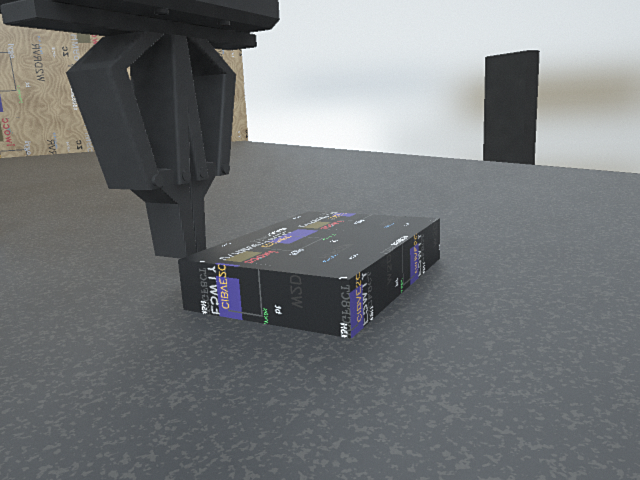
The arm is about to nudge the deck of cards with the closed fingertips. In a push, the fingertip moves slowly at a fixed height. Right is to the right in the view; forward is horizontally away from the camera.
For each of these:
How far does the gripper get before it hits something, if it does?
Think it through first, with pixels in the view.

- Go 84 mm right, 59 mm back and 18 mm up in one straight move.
Path of the gripper's tip: (180, 253) to (397, 233)
Height above the table: 11 mm to 30 mm
After 18 mm, a finger hits the deck of cards at (224, 242).
Answer: About 18 mm
